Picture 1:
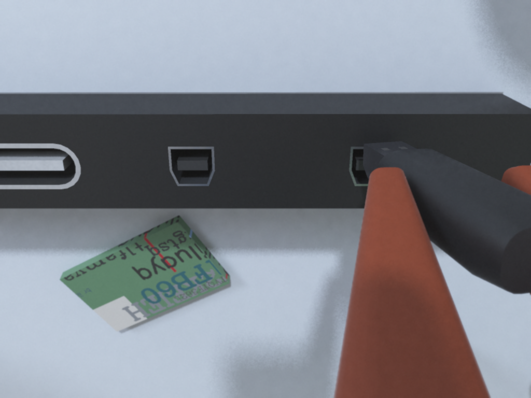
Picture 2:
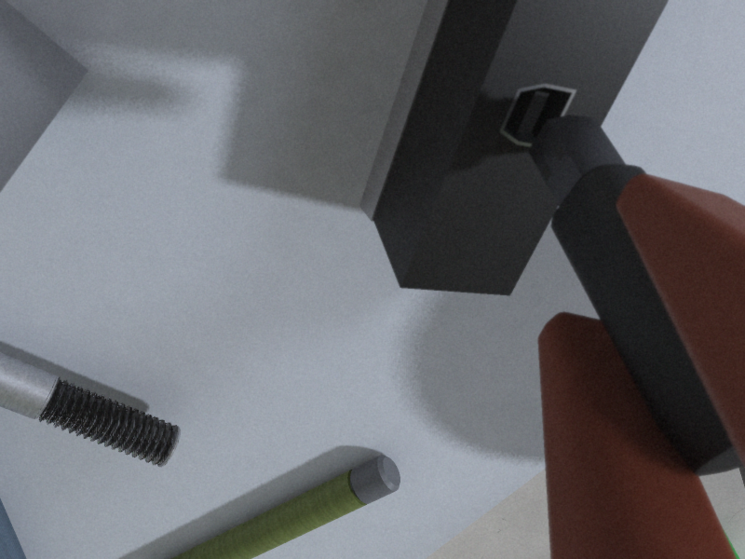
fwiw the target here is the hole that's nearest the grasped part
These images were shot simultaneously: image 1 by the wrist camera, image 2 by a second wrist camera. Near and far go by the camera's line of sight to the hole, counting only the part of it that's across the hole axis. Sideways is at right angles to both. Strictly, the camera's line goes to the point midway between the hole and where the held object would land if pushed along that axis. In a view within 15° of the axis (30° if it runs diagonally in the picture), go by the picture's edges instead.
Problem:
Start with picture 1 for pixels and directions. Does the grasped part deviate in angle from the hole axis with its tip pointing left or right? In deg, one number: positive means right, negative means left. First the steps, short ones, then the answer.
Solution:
Tip at (381, 159)
30 mm back along its center line: (462, 209)
If it were straight, that would be at (422, 226)
The difference has a component of 42.9 px right
At about 6.96 px/mm, that's 42.9 / 6.96 = 6.2 mm
Its back end leans asin(6.2 / 30) = 12° that way, so its tip points left
Answer: -12

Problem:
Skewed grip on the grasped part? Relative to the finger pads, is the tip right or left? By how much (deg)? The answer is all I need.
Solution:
Left, 11°

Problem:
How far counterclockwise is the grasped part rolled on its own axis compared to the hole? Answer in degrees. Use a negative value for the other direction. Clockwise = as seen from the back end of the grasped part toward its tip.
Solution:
1

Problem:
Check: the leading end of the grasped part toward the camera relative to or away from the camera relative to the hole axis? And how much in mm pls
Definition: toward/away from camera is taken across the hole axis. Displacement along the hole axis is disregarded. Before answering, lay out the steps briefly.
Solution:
Picture 1: tip at (381, 159), hole at (372, 166)
Picture 2: tip at (558, 136), hole at (535, 115)
Let g be the gap along the axis, d the offset away from picture 1's camera, and s the offset to the right in picture 1
s ≈ 2.3 mm
In picture 1 it looks -0.3 mm out along the axis: 0.39 g + 0.92 d - 0.02 s = -0.3
In picture 2 it looks 4.3 mm out along the axis: 0.62 g - 0.35 d + 0.7 s = 4.3
Solving: g = 3.4 mm, d = -1.7 mm
Answer: Toward, 1.7 mm
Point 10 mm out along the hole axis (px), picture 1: (381, 184)
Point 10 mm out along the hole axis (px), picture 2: (566, 152)
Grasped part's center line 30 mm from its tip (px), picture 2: (663, 310)
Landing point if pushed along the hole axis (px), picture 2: (548, 125)
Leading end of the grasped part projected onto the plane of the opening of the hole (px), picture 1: (378, 154)

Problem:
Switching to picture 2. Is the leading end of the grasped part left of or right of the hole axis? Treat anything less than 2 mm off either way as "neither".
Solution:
neither
